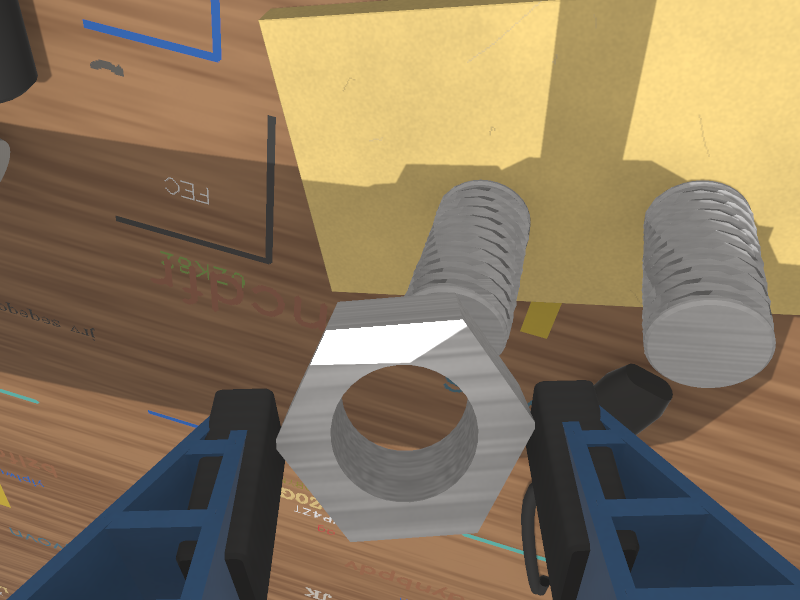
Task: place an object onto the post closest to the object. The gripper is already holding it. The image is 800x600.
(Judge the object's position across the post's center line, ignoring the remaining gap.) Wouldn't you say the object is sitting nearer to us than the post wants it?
No
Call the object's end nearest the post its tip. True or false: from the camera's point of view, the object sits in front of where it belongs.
False
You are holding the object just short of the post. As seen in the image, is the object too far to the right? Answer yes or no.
No
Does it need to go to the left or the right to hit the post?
right
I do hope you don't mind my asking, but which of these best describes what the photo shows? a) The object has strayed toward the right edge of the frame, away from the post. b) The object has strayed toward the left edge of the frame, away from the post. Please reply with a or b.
b
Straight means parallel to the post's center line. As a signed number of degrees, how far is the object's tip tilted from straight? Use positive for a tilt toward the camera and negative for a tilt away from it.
-30.9°
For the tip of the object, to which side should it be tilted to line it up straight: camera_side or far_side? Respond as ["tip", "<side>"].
["tip", "camera_side"]
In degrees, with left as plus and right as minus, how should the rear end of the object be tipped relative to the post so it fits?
+6.9°
